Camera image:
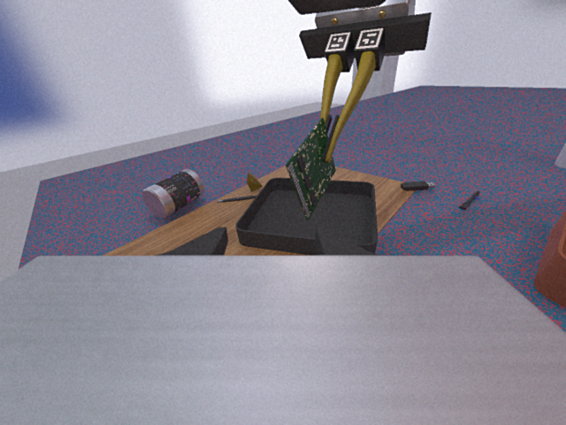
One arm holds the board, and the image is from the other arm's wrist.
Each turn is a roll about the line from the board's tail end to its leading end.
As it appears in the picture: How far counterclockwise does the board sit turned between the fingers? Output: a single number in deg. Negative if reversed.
10
